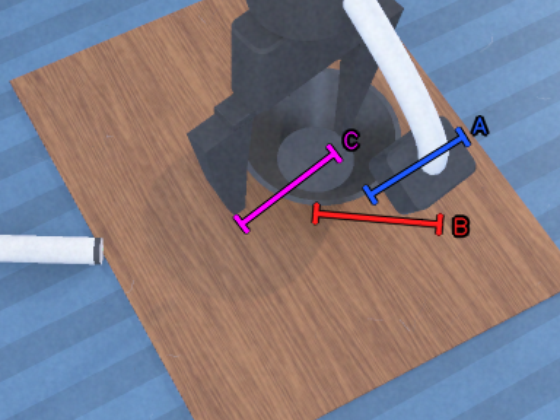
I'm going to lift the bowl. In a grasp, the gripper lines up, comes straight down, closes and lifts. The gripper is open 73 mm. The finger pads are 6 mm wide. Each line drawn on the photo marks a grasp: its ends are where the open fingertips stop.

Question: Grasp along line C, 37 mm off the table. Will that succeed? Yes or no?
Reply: No
